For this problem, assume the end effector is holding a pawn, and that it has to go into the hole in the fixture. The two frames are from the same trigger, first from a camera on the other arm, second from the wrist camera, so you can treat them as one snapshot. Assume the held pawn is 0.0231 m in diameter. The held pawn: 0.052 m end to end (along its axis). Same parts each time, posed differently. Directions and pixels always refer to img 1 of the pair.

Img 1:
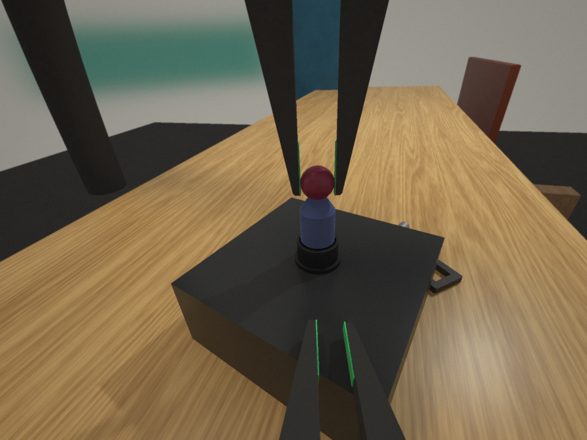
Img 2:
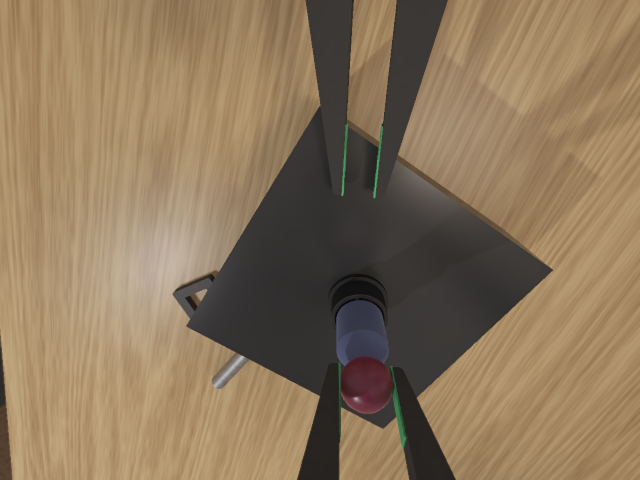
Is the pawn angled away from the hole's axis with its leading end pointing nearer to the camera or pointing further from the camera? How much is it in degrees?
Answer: 0°
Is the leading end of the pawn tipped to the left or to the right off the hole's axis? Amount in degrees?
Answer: 0°
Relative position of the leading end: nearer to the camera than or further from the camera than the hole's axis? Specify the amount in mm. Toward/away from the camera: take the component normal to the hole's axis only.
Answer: 0 mm
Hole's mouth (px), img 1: (317, 239)

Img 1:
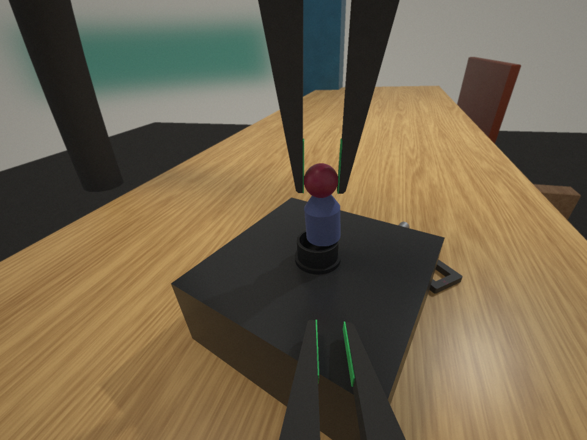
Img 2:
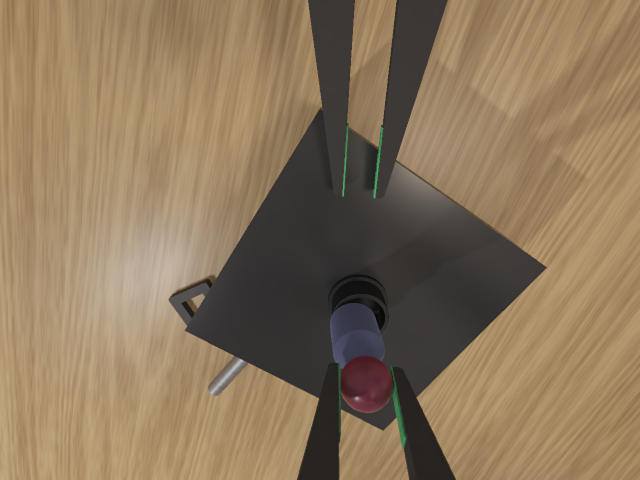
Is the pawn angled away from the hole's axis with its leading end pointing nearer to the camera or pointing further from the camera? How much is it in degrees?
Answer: 2° further
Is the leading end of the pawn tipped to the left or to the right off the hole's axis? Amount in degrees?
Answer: 2° right
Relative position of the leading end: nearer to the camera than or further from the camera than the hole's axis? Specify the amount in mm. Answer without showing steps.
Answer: 1 mm further
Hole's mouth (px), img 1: (317, 239)

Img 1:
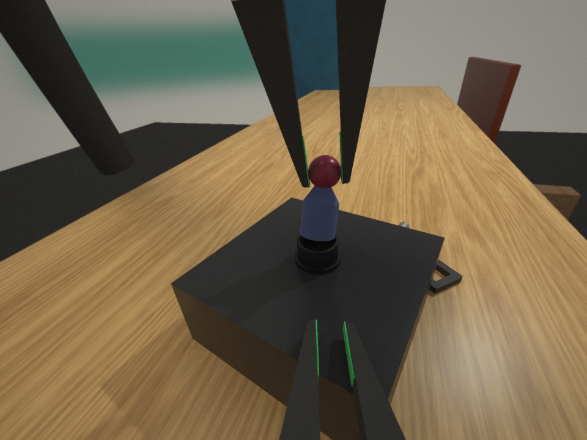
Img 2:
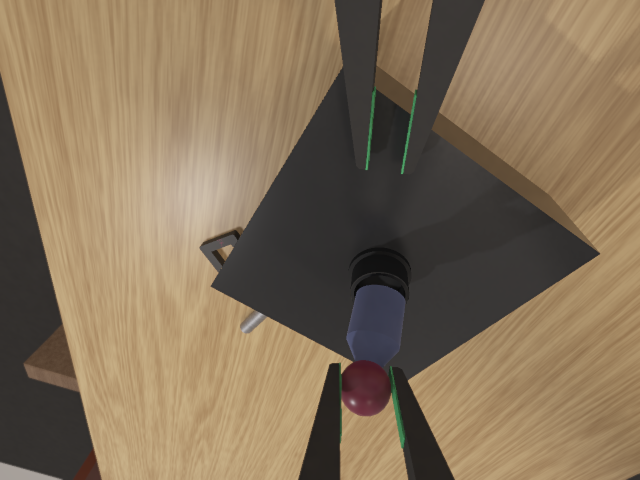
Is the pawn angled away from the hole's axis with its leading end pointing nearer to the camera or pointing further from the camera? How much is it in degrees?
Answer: 16° nearer
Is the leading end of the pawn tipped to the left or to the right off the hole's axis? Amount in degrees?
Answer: 6° left
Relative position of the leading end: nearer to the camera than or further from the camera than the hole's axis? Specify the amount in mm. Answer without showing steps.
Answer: 3 mm nearer
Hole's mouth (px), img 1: (317, 239)

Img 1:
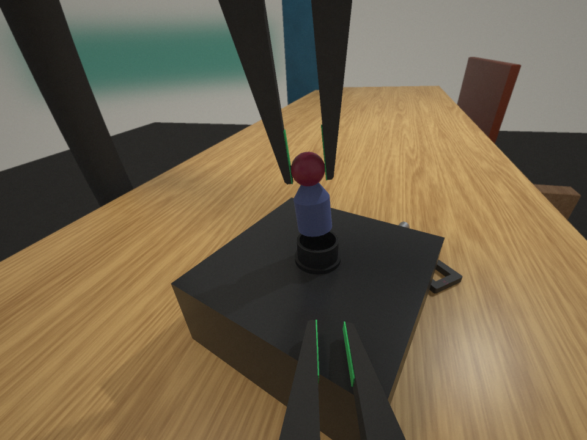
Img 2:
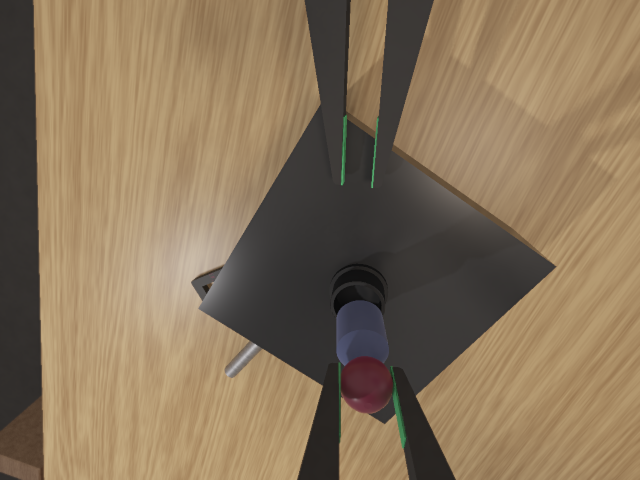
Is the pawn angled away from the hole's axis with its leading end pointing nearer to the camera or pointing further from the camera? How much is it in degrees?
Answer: 2° nearer
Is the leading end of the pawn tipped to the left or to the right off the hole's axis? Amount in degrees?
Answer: 5° right
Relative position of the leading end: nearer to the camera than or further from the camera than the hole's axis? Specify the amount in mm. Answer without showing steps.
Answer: 3 mm further
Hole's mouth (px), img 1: (317, 239)

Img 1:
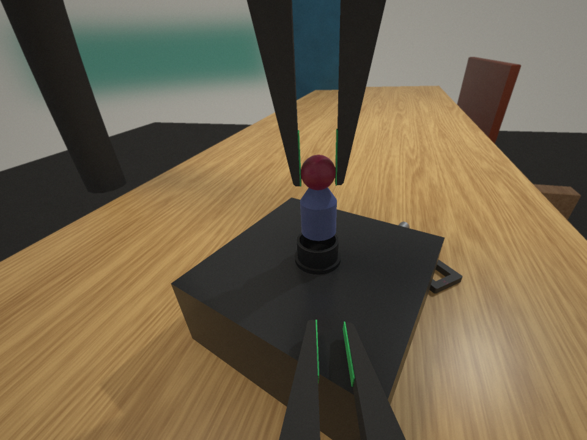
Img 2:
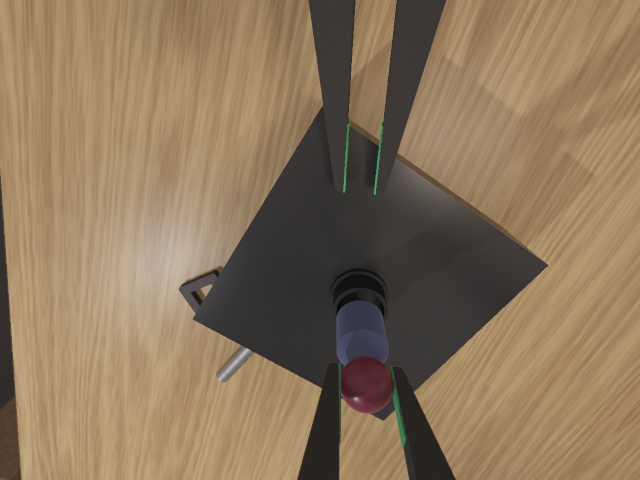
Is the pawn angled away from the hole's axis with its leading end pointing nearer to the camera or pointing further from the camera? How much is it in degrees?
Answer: 0°
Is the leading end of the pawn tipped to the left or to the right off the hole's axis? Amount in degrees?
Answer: 0°
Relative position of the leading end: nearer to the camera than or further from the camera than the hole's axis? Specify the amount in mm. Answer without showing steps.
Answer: 0 mm
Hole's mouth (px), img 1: (317, 239)

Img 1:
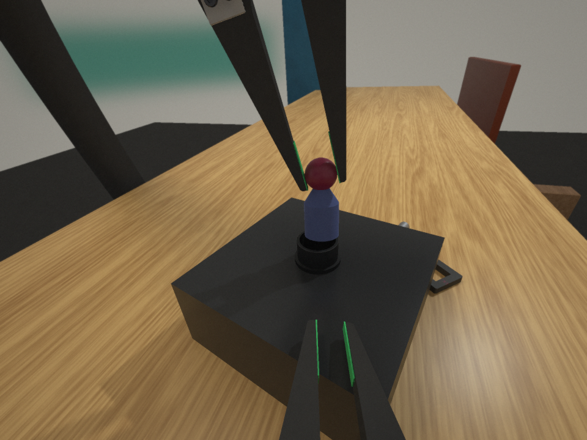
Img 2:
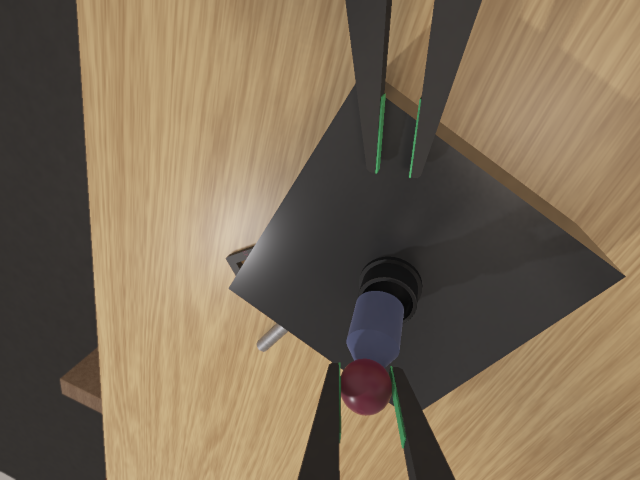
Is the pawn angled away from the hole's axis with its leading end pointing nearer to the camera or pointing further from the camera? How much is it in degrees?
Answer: 11° nearer
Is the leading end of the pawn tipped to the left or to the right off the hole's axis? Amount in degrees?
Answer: 1° right
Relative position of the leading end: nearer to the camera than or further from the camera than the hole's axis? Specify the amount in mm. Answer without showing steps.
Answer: 2 mm further
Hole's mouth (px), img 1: (317, 239)
